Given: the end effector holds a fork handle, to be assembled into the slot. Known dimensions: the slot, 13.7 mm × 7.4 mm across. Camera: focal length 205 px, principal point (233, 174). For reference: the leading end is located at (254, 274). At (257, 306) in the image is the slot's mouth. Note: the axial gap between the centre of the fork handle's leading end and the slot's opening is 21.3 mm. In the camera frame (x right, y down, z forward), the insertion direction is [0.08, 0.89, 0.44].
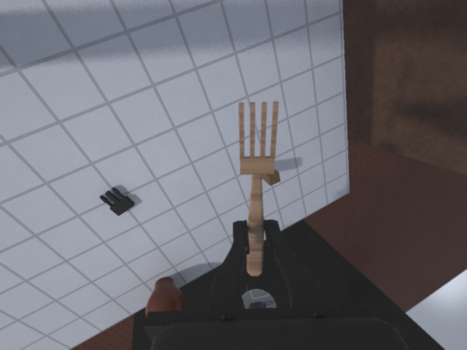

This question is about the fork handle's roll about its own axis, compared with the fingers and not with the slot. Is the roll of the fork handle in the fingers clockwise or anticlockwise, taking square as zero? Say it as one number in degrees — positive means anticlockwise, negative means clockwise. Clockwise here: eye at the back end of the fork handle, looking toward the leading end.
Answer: -3
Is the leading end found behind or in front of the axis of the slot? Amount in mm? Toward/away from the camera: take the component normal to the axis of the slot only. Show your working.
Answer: Leading end at (254, 274), slot at (257, 306)
Gap along the axis ≈ 21.3 mm
Pushed straight in, it lands at (255, 291)
Its miss has a component of 14.6 px away from the viewer
Scale that way ≈ 1.25 px/mm
Offset = 14.6 / 1.25 = 11.7 mm
=> Behind, 11.7 mm
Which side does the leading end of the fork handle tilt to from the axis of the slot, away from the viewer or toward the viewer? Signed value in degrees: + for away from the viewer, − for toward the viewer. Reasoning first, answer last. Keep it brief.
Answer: If it were straight, the fork handle would be seen about 37° from end-on
It's seen about 34° from end-on
Its back end leans 37 - 34 = 3° toward the viewer, so its leading end points away from the viewer
=> 3
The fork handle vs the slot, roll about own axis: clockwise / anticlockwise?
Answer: Clockwise
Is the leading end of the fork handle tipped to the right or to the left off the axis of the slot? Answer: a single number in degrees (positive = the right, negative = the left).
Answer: -3
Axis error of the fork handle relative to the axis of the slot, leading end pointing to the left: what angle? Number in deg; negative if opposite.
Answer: 3
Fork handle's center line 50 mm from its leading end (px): (255, 226)
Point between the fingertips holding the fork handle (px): (255, 221)
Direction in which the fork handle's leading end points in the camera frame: [0.04, 0.87, 0.50]
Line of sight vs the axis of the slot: 31°
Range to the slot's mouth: 18.8 cm
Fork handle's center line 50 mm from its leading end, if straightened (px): (252, 223)
